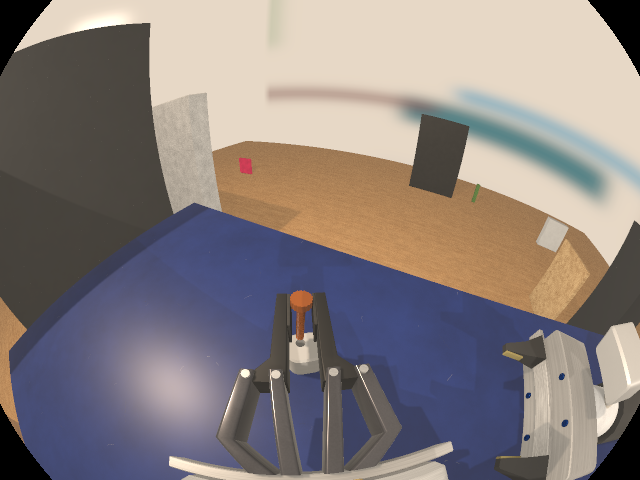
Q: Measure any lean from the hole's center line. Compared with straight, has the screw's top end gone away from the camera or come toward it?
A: Away
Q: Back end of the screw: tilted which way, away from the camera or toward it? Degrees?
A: Away from the camera, 4°
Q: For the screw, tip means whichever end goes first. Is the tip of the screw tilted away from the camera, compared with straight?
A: No
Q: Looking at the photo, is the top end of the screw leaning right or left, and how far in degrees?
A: Right, 3°
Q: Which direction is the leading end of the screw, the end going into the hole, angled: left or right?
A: left
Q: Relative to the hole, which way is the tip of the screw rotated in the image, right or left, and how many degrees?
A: Left, 3 degrees
